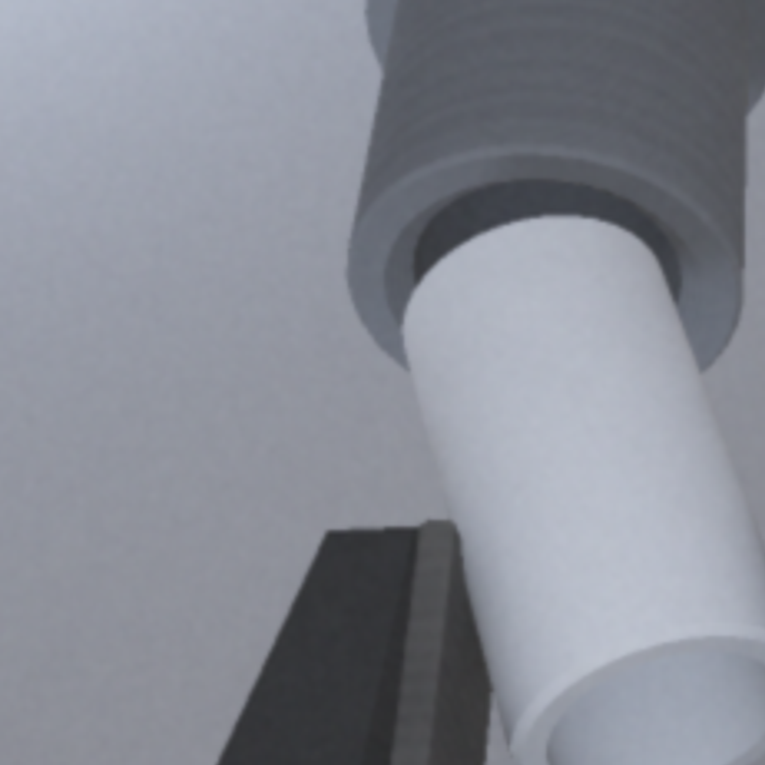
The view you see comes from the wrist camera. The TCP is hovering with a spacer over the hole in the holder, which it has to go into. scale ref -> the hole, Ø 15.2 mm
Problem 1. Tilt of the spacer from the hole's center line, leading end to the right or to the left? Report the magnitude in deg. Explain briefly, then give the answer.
Leading end at (535, 314)
20 mm back along its center line: (630, 613)
If it were straight, that would be at (501, 626)
The difference has a component of 126.7 px to the right
At about 21.46 px/mm, that's 126.7 / 21.46 = 5.9 mm
Its rear end leans asin(5.9 / 20) = 17° that way, so its leading end points to the left
Final answer: 17° left

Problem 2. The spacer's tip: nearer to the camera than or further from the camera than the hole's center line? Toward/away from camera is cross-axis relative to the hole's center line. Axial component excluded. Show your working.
Leading end at (535, 314), hole at (546, 295)
Gap along the axis ≈ 5.9 mm
Pushed straight in, it lands at (544, 236)
Its miss has a component of 58.3 px nearer to the camera
Scale that way ≈ 12.53 px/mm
Offset = 58.3 / 12.53 = 4.7 mm
Final answer: Nearer

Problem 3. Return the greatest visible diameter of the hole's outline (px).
271

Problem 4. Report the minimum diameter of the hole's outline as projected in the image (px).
184

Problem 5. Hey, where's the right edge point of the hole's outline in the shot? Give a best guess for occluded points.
(679, 309)

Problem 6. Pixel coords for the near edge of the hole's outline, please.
(556, 199)

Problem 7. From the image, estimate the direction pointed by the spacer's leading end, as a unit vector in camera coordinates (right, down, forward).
[-0.31, -0.71, 0.63]

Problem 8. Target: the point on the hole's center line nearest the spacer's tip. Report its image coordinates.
(537, 372)
